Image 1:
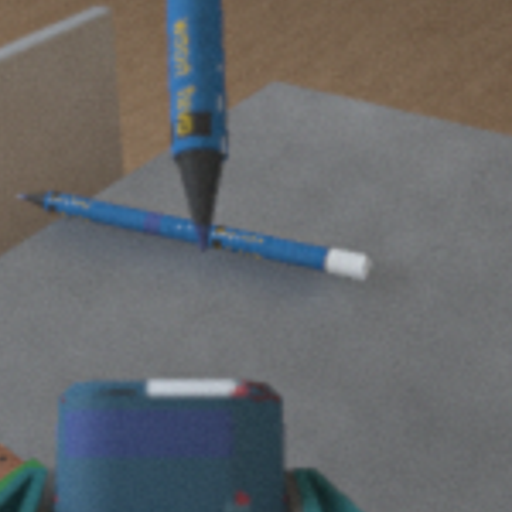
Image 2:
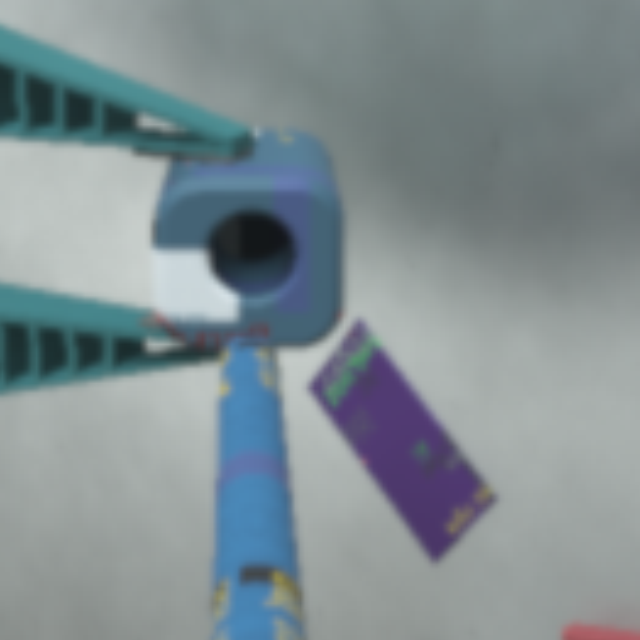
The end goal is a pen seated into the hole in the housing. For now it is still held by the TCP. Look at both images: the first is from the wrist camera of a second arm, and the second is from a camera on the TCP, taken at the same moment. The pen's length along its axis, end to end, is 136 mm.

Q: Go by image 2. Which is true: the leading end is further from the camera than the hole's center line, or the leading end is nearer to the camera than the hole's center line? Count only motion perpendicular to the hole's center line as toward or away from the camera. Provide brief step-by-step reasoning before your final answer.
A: Image 2: leading end at [248, 334], hole at [252, 257]
Image 1: leading end at [203, 251], hole at [157, 390]
Let g be the gap along the axis, d the offset away from image 2's camera, and s the offset to the right in image 2
s ≈ -0.2 mm
In image 2 it looks 11.3 mm out along the axis: 0.27 g + 0.96 d = 11.3
In image 1 it looks 19.2 mm out along the axis: 1.0 g + 0.01 d - 0.09 s = 19.2
Solving: g = 19.1 mm, d = 6.4 mm
Answer: Further

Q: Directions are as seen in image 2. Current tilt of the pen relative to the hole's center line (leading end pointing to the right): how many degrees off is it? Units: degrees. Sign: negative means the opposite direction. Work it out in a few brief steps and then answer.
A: Leading end at [248, 334]
50 mm back along its center line: [253, 467]
If it were straight, that would be at [243, 479]
The difference has a component of 8.9 px to the right
At about 9.05 px/mm, that's 8.9 / 9.05 = 1.0 mm
Its back end leans asin(1.0 / 50) = 1° that way, so its leading end points to the left
Answer: -1

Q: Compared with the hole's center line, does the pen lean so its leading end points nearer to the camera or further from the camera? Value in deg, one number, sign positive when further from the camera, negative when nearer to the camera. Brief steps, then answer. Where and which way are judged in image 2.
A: If it were straight, the pen would be seen about 19° from end-on
It's seen about 17° from end-on
Its back end leans 19 - 17 = 2° nearer to the camera, so its leading end points further from the camera
Answer: 2
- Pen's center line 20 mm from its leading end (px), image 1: [198, 114]
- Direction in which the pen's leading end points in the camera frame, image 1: [0.03, 0.98, -0.20]
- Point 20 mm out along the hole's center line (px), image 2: [251, 294]
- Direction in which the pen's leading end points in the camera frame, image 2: [-0.01, -0.20, 0.98]
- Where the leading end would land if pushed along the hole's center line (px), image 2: [249, 295]
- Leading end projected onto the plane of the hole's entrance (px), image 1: [204, 390]
